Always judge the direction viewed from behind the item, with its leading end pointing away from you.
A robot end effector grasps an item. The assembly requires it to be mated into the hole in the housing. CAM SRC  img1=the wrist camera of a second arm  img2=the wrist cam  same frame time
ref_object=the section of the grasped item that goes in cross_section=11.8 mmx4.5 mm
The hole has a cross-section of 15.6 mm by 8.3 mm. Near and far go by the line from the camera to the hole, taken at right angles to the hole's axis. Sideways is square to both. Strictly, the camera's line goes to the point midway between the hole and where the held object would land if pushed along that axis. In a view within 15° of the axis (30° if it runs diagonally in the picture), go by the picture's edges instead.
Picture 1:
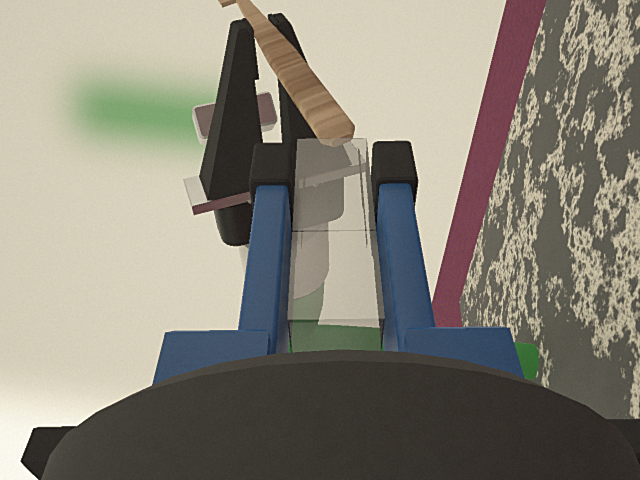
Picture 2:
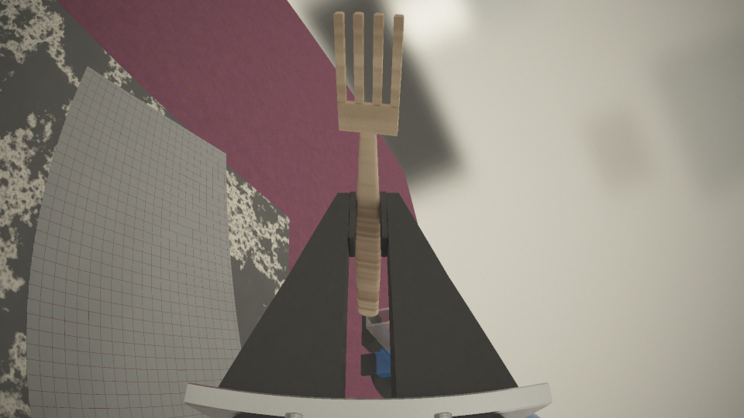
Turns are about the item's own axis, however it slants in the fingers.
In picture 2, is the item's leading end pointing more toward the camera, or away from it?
away

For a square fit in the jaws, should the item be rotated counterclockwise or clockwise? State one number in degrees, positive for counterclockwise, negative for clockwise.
+10

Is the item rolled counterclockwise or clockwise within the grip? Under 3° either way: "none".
clockwise
